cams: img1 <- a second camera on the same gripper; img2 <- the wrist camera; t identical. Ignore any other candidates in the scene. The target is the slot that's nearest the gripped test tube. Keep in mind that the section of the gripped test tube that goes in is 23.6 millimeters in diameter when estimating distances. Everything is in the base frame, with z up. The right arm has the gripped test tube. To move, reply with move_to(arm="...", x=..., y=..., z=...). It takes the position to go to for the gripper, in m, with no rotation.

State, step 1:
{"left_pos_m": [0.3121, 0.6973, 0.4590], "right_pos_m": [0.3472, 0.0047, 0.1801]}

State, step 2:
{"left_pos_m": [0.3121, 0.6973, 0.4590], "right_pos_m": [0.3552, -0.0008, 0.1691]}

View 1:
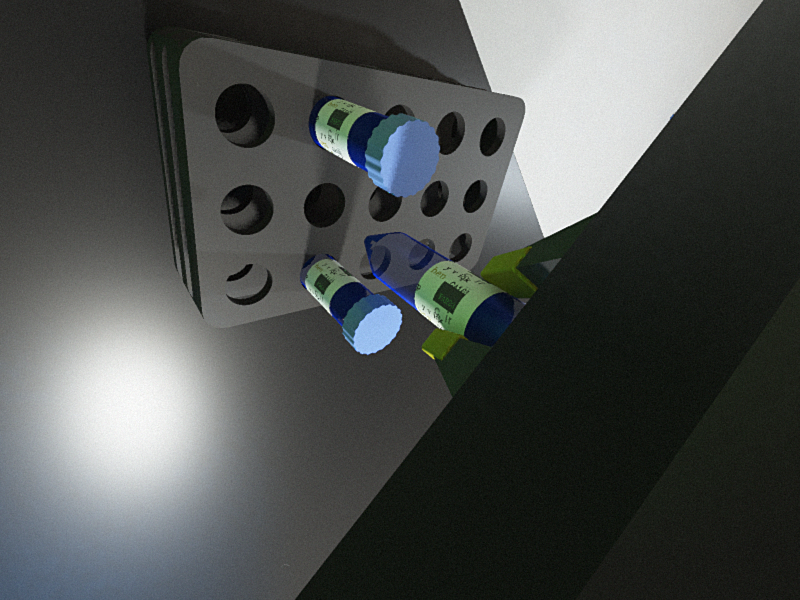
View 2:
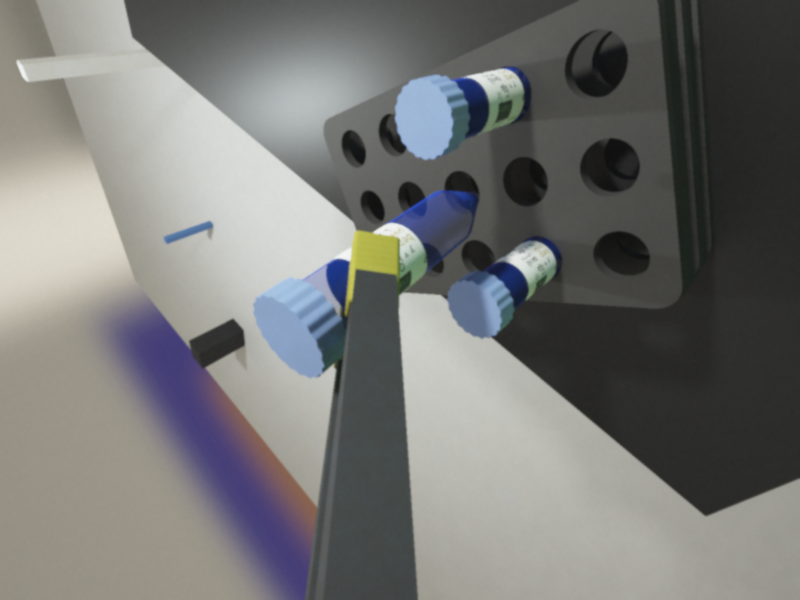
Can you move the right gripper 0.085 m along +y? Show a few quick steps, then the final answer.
Now at [0.3552, -0.0008, 0.1691]
Move by [0.0000, 0.0850, 0.0000]
x: 0.3552 + 0.0000 = 0.3552
y: -0.0008 + 0.0850 = 0.0842
z: 0.1691 + 0.0000 = 0.1691
=> move_to(arm="right", x=0.3552, y=0.0842, z=0.1691)
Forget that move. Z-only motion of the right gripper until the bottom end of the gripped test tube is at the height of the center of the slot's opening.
move_to(arm="right", x=0.3552, y=-0.0008, z=0.1307)
